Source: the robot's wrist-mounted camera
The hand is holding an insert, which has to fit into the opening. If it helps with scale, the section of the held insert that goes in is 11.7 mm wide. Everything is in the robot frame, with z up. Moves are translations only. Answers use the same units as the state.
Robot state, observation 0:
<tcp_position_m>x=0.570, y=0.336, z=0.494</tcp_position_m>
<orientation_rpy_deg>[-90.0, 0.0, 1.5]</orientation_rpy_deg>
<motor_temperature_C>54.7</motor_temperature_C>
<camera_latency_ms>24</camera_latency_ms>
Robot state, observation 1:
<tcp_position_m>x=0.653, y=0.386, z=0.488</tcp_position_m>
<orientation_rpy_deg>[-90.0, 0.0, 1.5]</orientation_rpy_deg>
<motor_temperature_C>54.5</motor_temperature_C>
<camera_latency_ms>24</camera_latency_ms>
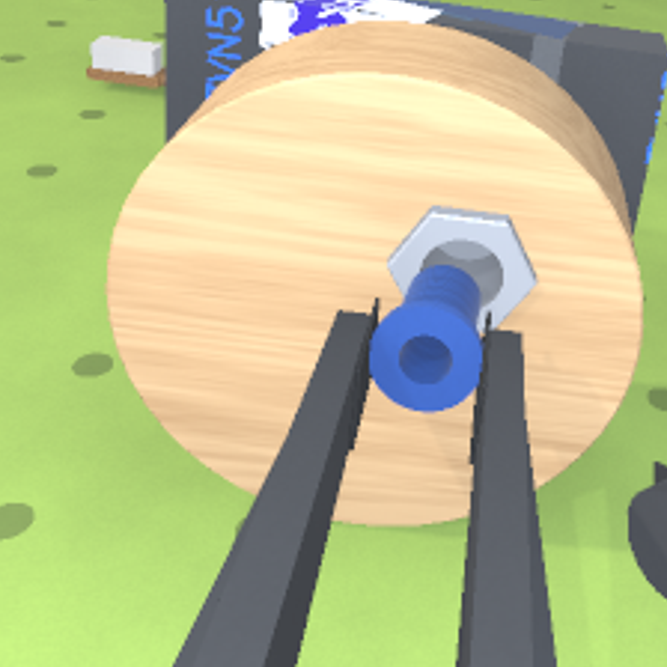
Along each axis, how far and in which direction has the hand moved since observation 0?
x=0.083, y=0.050, z=-0.006
